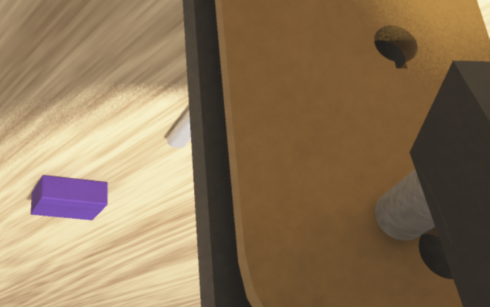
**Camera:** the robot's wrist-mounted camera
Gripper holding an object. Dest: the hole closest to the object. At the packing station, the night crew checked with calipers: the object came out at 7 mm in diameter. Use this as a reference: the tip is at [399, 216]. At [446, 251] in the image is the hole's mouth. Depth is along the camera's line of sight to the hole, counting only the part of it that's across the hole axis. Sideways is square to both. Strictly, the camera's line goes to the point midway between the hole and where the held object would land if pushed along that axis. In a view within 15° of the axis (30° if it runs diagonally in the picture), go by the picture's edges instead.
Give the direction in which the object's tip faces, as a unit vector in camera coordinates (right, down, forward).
[-0.04, 0.47, 0.88]

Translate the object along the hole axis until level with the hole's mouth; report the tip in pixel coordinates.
[396, 218]

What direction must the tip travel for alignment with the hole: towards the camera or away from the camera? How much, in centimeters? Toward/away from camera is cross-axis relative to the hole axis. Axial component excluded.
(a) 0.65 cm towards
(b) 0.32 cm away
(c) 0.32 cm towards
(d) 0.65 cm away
b

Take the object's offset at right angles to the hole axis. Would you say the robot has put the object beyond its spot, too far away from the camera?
No
